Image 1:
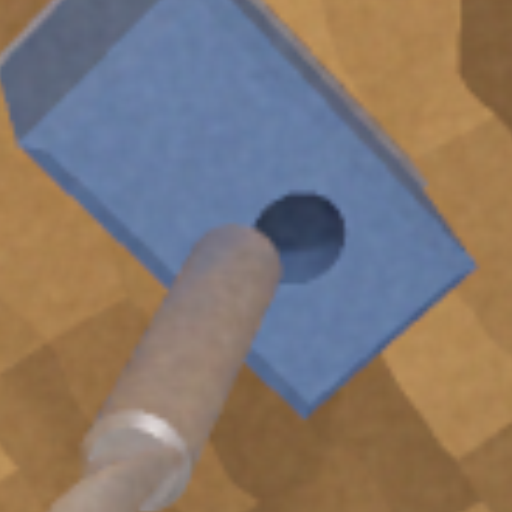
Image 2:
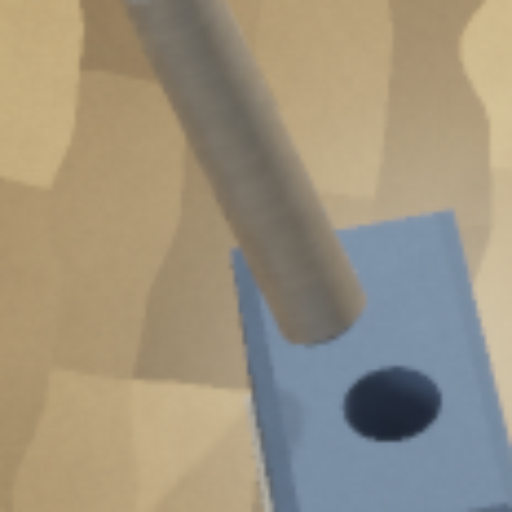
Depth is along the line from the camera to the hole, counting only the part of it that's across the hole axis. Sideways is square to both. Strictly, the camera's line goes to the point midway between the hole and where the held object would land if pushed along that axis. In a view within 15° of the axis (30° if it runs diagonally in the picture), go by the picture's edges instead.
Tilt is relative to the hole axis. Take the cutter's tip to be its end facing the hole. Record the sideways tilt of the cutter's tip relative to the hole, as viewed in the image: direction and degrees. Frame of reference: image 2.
Right, 16°
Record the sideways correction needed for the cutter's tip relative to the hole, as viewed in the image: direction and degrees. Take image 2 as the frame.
Left, 16°
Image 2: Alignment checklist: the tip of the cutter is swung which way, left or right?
right
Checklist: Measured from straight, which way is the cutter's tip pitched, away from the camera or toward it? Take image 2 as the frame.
The tip is pitched 15° toward the camera.
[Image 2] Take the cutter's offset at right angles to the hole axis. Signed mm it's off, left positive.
5 mm
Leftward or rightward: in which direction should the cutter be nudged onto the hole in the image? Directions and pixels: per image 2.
Rightward
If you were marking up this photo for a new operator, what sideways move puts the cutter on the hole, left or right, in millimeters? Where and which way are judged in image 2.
Right, 5 mm
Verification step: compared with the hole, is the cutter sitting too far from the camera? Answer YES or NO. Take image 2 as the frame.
YES
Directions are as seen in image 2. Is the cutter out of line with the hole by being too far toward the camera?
No
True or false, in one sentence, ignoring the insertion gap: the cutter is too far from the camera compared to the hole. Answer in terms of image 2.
True, it is too far from the camera.
